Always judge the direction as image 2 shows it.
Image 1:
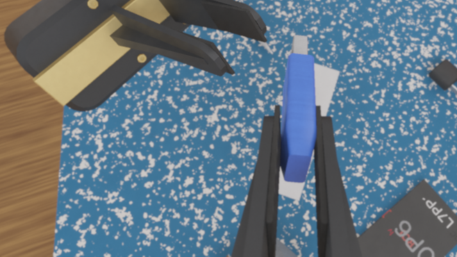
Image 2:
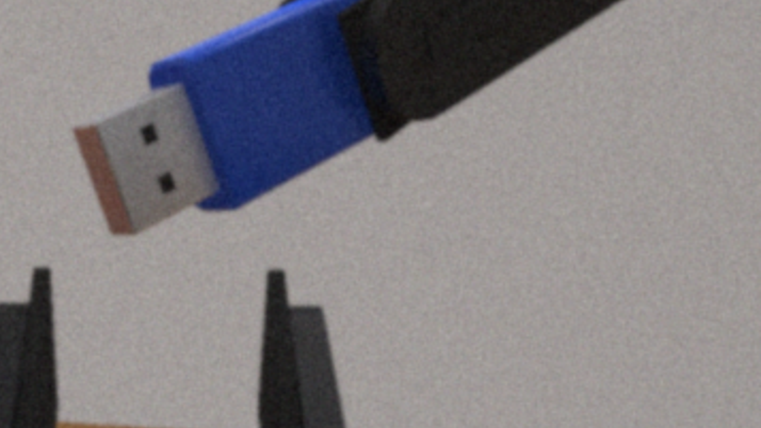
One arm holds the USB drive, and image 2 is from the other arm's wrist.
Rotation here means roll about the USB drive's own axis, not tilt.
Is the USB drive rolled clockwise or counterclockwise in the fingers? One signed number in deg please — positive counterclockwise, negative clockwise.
8
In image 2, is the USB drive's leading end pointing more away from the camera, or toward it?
Toward
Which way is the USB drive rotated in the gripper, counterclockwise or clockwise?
Counterclockwise
